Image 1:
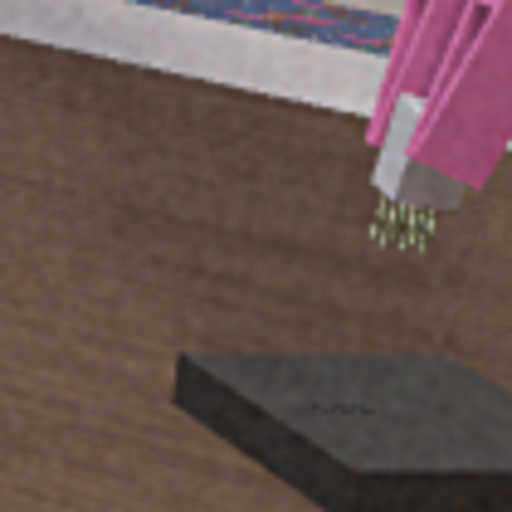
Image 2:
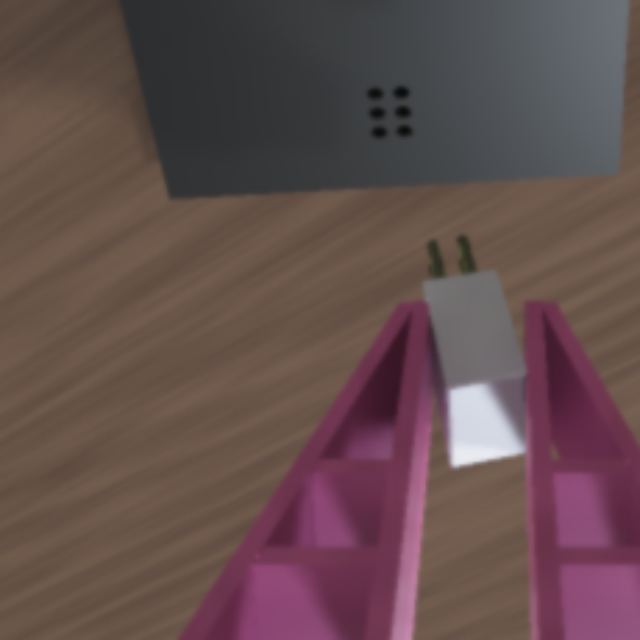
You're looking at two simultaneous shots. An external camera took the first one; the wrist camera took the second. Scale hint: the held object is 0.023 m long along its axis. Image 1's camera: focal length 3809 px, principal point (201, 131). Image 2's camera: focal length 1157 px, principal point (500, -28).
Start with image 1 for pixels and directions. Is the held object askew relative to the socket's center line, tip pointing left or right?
Left
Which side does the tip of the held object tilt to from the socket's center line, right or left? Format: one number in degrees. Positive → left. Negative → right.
10
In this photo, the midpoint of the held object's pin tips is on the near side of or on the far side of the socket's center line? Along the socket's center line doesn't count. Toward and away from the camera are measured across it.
Near side
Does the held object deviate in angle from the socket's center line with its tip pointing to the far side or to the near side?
Far side
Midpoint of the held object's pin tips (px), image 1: (399, 243)
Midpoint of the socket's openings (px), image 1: (343, 409)
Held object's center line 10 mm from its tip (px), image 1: (418, 184)
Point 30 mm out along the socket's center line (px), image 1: (368, 225)
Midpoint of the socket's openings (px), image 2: (390, 113)
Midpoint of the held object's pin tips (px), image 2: (448, 265)
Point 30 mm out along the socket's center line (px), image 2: (386, 286)
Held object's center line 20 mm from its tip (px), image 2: (483, 400)
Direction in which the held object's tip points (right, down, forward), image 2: [-0.21, -0.46, 0.86]
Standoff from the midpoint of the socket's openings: 29.0 mm
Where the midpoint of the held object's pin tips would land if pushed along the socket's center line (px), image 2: (443, 100)
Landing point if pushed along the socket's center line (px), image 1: (374, 422)
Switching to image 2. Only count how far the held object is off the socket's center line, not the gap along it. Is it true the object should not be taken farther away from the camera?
No
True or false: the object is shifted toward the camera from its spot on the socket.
True
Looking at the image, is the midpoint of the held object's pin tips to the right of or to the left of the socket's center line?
Right
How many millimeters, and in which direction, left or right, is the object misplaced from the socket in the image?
7.2 mm, right
